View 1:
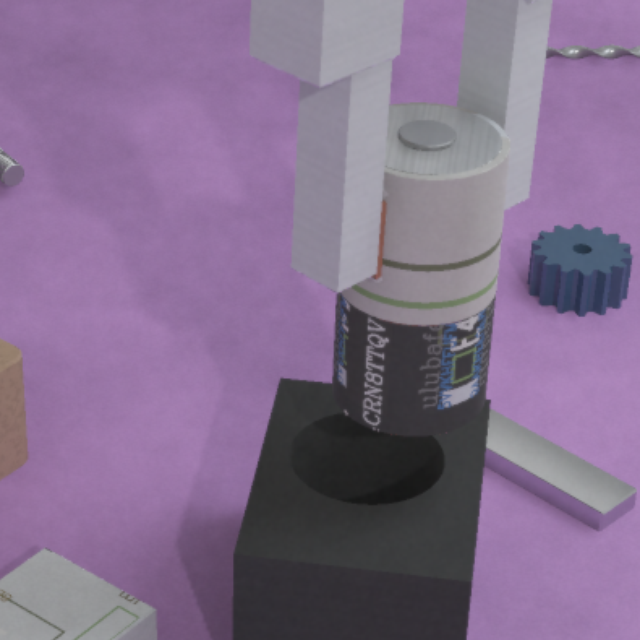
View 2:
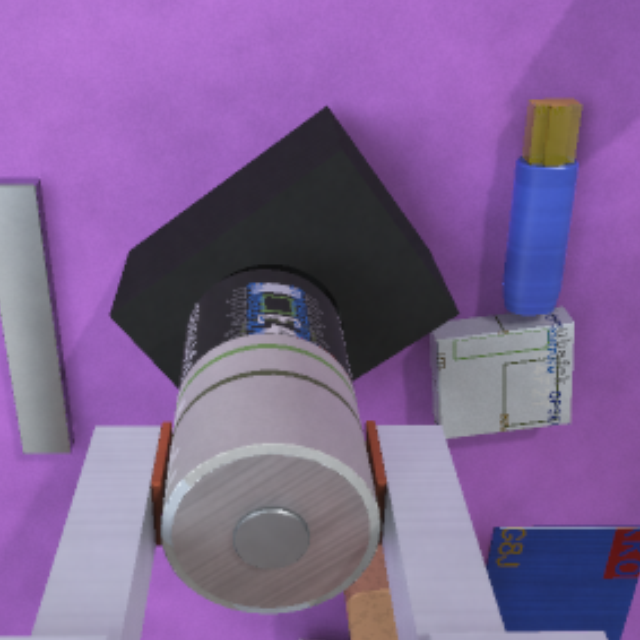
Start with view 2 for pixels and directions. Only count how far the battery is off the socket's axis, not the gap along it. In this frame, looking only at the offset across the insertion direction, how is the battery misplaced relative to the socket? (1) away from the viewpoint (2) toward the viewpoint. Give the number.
2
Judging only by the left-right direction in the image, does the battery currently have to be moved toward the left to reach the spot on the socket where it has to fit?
No
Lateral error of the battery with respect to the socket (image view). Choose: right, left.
Left
